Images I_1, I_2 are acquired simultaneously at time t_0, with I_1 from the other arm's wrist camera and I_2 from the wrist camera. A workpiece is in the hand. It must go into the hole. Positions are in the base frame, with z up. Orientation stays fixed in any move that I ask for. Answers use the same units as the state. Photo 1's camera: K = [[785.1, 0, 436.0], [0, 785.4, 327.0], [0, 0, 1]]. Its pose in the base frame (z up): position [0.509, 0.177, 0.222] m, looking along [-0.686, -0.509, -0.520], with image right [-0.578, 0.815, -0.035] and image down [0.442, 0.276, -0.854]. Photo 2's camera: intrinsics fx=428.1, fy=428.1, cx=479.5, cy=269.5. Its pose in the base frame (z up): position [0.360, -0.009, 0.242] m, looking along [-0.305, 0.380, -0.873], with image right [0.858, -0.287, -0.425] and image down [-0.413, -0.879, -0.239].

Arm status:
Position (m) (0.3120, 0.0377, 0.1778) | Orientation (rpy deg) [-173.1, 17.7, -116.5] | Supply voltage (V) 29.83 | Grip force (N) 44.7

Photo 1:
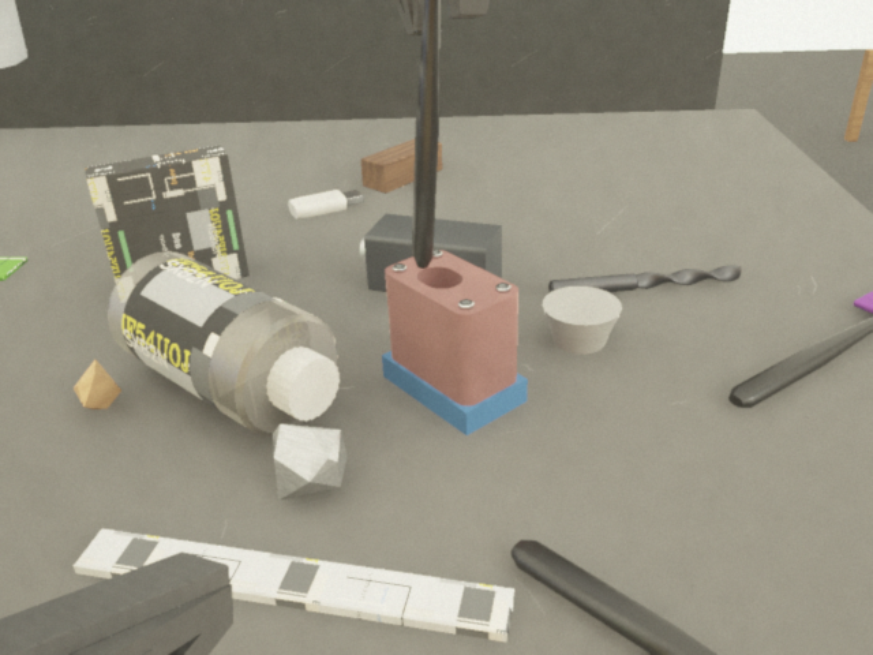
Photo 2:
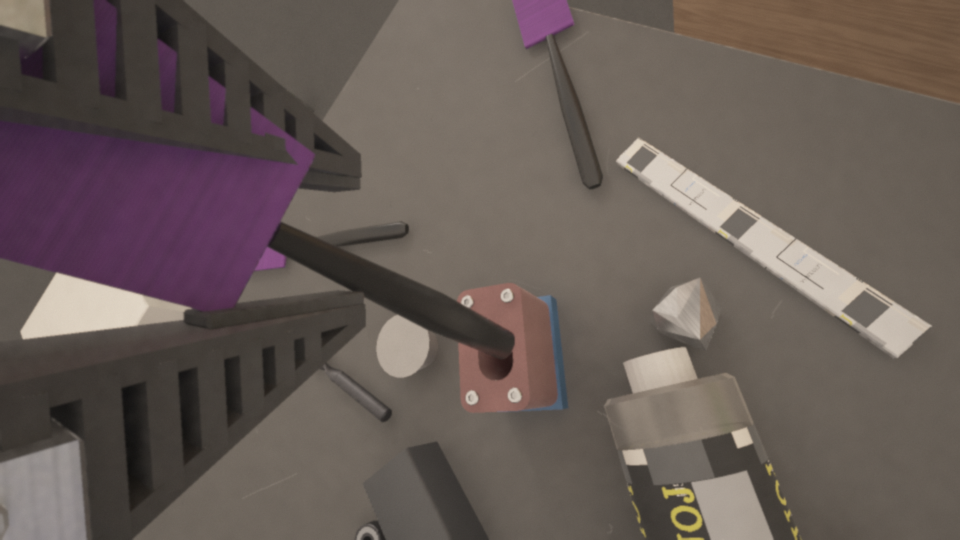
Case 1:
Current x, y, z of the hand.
(0.3120, 0.0377, 0.1778)
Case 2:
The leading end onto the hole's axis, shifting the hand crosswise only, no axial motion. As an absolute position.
(0.3023, 0.0382, 0.1778)
